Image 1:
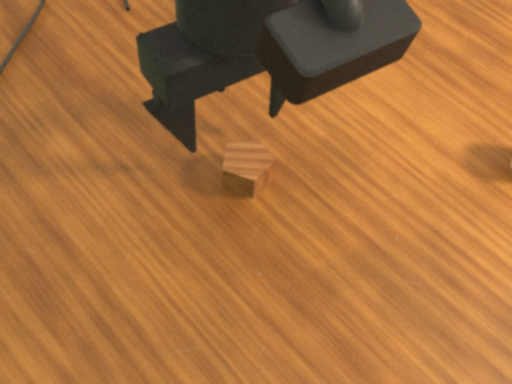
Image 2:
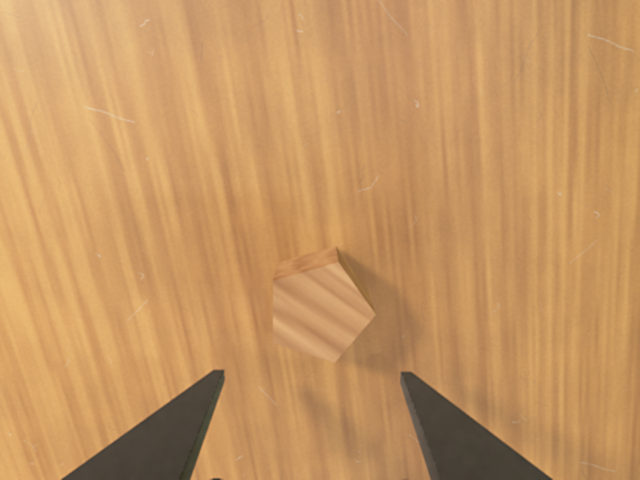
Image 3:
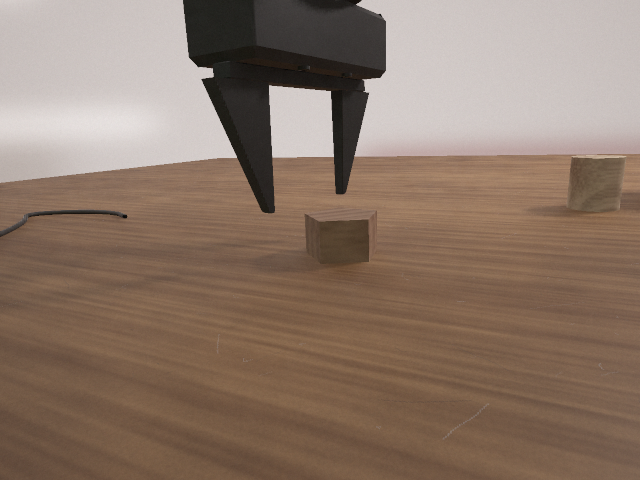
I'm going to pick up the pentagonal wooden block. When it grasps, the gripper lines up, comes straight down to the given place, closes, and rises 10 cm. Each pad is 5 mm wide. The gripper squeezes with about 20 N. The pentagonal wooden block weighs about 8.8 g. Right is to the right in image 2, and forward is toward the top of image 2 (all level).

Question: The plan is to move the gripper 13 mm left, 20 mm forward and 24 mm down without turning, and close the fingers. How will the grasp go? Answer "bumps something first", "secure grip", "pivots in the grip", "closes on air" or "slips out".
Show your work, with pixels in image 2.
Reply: Open fingertips: (200, 289) and (355, 291)
Their height above the table: -1 mm
Way in: a finger hits the pentagonal wooden block at (361, 319).
Answer: bumps something first
